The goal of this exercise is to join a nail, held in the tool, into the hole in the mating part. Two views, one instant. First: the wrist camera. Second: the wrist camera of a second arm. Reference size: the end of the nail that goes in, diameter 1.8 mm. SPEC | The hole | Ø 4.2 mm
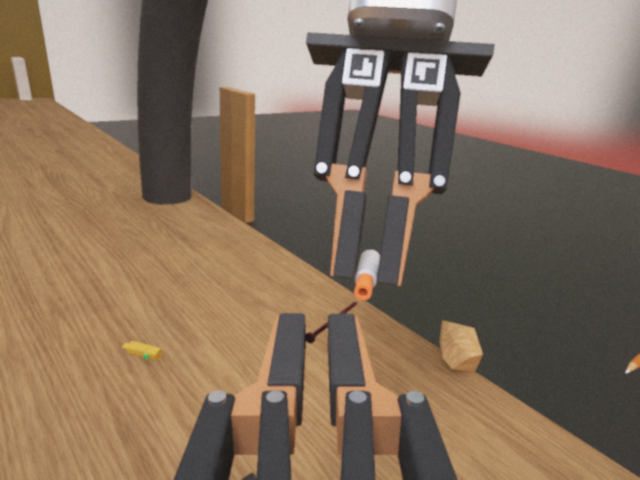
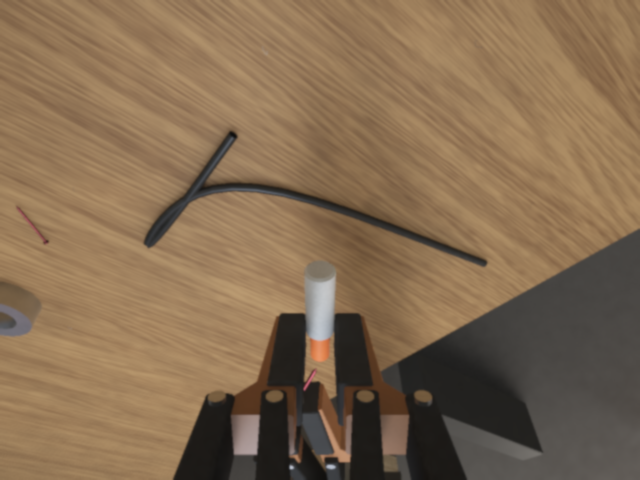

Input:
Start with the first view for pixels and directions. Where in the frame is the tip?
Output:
[357, 302]
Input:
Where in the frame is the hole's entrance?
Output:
[362, 292]
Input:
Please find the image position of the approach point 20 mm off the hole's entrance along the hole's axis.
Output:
[358, 312]
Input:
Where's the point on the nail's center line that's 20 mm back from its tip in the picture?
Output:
[334, 319]
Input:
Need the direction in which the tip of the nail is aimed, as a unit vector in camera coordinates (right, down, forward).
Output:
[0.51, -0.22, 0.83]
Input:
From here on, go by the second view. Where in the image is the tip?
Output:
[316, 368]
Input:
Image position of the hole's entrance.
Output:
[319, 353]
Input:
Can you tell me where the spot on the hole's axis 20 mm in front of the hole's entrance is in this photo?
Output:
[319, 382]
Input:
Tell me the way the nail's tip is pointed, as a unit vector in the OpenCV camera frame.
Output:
[0.35, -0.73, -0.58]
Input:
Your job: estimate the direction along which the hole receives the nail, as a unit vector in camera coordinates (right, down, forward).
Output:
[0.00, -0.77, -0.63]
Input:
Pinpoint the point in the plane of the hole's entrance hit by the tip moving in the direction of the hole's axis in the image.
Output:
[316, 353]
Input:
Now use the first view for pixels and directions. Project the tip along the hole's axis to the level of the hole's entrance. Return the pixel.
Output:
[359, 292]
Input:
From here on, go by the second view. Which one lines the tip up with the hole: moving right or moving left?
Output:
right
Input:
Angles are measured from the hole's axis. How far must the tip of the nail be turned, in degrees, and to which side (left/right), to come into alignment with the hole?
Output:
20.4 degrees, left
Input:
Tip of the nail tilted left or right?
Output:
Right
